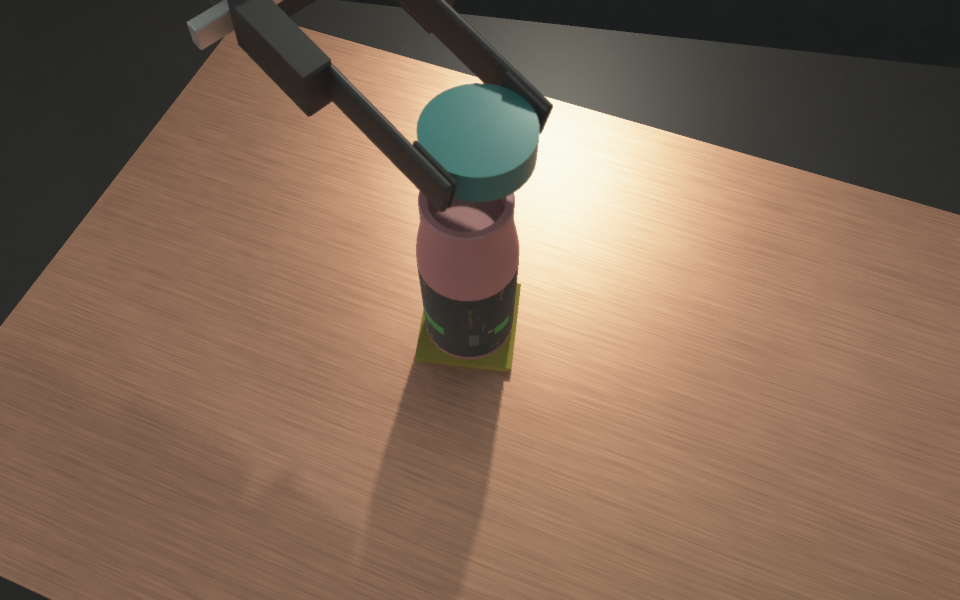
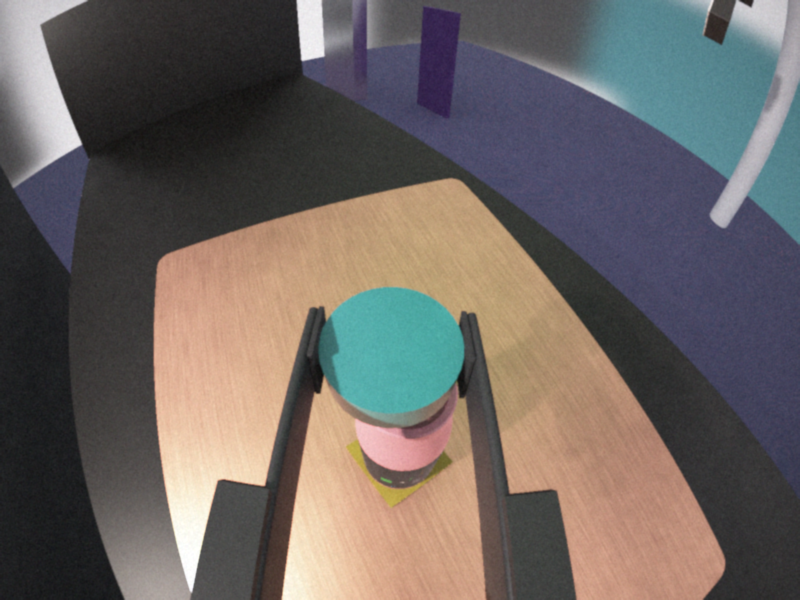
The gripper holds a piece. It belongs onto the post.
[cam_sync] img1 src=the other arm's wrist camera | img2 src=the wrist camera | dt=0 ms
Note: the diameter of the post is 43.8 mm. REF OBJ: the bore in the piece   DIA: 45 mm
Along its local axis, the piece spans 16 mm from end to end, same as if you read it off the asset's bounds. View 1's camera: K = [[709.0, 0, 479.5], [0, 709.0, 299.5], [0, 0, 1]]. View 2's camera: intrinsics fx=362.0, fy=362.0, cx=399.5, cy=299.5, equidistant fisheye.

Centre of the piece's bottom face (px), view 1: (478, 154)
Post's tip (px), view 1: (466, 198)
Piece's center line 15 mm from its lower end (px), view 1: (478, 130)
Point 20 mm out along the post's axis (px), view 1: (465, 170)
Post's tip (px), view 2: (408, 390)
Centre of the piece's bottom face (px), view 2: (391, 365)
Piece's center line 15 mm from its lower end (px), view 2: (391, 345)
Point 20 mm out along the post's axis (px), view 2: (410, 369)
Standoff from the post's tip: 23.3 mm
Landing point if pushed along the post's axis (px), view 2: (390, 390)
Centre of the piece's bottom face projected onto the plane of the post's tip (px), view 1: (478, 188)
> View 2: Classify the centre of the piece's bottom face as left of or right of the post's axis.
Left
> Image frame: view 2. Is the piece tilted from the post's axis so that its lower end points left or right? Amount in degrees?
0°
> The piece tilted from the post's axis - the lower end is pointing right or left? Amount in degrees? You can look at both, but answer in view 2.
0°
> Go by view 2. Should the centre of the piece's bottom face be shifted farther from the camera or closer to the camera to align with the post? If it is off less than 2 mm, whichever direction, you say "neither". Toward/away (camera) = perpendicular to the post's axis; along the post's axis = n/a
neither
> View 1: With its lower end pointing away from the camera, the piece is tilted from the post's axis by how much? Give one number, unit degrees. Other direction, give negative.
-1
